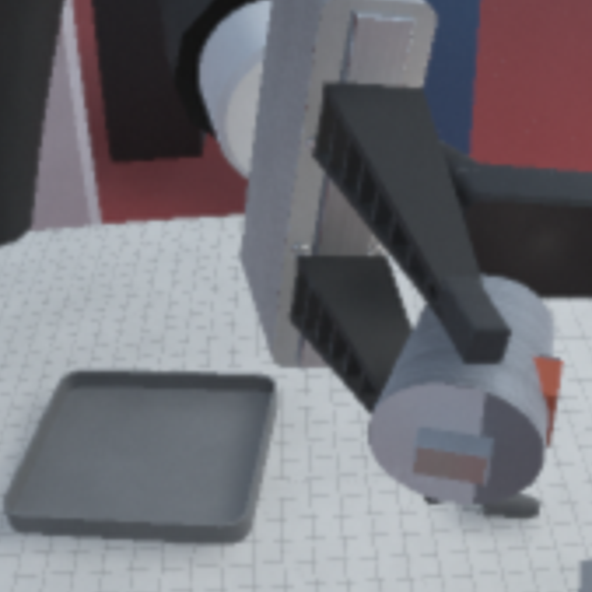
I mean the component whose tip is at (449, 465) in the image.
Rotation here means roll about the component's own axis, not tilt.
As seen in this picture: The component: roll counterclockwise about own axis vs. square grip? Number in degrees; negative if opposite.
8
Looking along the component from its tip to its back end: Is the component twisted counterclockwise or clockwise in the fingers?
Counterclockwise
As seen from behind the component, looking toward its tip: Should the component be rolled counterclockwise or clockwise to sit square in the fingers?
Counterclockwise
